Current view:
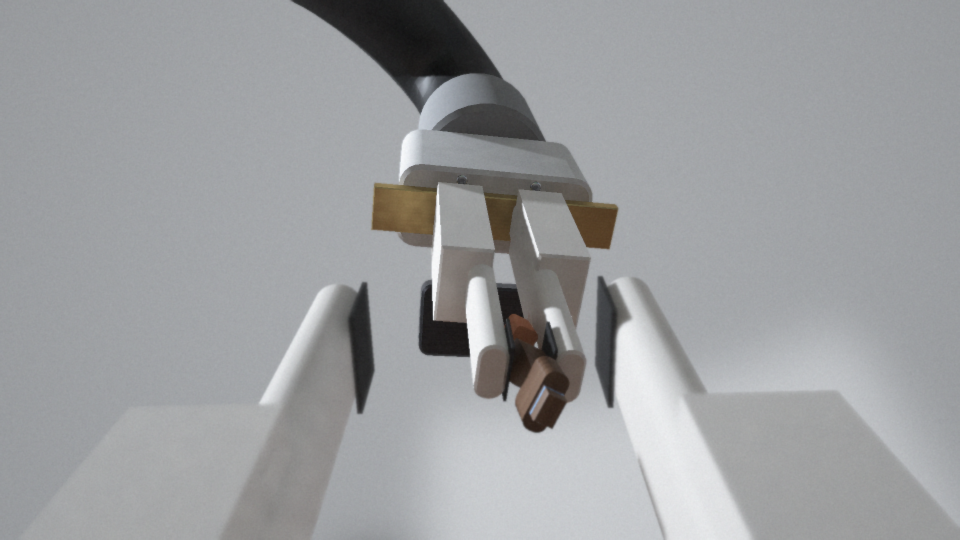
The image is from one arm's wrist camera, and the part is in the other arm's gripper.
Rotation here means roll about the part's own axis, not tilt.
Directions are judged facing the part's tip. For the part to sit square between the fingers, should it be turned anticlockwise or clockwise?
Anticlockwise
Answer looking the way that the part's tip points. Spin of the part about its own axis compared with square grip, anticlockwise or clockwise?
Anticlockwise
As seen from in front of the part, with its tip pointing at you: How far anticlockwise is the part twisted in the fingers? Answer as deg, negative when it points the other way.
-22.0
